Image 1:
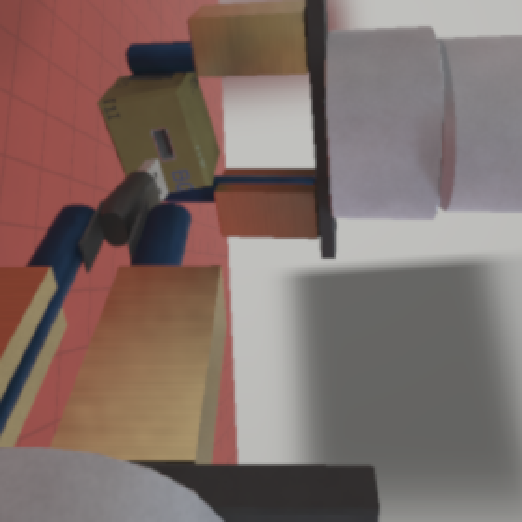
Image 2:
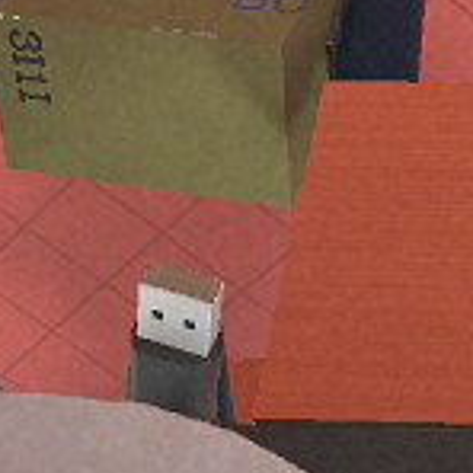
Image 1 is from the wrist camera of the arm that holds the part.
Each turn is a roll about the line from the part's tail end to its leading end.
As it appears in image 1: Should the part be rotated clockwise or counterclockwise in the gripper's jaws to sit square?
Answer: Clockwise
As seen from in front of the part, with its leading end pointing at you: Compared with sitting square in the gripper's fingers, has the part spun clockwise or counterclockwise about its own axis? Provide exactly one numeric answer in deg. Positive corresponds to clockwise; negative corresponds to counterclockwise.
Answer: 11
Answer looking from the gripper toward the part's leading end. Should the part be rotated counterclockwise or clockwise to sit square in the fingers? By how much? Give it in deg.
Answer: Clockwise, 11°
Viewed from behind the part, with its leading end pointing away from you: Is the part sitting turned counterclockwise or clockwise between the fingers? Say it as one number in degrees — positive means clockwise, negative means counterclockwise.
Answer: -11
